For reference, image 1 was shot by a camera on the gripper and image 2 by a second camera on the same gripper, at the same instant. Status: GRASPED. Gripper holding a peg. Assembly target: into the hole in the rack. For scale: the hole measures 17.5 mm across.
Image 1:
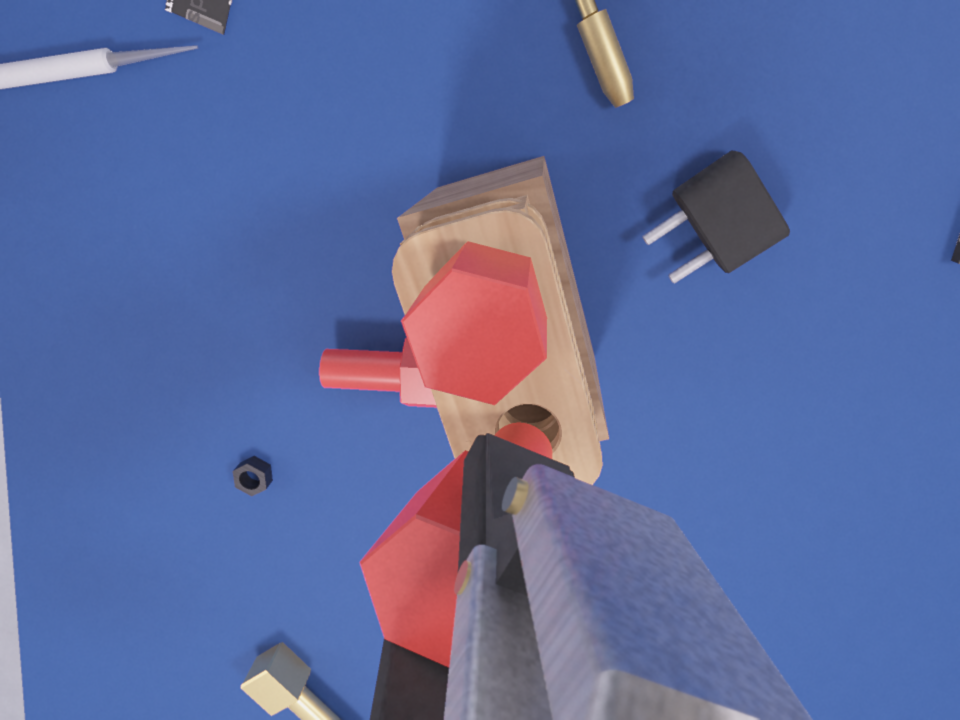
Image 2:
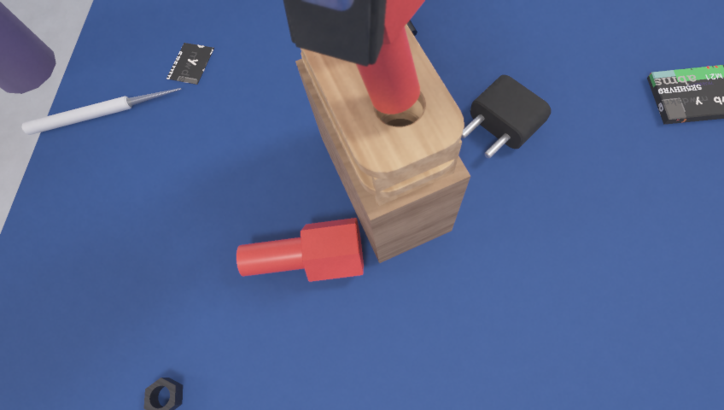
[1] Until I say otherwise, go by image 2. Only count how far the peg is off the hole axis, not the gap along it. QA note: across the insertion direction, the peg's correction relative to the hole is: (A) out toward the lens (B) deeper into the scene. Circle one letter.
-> B
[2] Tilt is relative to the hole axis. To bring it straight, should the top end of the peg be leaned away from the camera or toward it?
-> Lean it 4 degrees toward the camera.
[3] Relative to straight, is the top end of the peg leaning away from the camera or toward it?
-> It leans 4 degrees away from the camera.
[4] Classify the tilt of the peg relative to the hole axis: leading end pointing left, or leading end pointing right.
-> right
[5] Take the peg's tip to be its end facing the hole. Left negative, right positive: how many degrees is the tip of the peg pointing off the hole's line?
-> 11°
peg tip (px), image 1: [521, 452]
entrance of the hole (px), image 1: [528, 433]
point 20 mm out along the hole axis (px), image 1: [525, 470]
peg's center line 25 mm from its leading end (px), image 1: [497, 494]
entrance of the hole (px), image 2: [399, 104]
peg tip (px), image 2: [395, 93]
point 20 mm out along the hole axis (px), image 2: [399, 68]
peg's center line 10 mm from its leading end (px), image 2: [388, 73]
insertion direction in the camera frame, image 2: [0.09, 0.36, 0.93]
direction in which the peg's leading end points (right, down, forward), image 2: [0.28, 0.41, 0.87]
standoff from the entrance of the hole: 8.9 mm
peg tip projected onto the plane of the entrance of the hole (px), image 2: [395, 108]
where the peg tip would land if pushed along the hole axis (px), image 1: [522, 436]
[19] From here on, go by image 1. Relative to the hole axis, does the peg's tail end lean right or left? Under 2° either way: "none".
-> left
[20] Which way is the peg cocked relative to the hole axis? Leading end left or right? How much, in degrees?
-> 11° right
